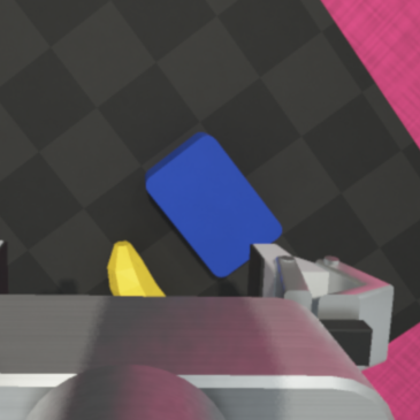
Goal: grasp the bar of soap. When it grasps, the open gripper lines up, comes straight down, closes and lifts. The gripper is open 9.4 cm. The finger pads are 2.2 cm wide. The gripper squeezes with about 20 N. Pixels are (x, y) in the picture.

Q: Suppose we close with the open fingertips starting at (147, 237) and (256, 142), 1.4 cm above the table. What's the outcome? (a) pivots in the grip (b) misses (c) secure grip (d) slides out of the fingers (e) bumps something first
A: c
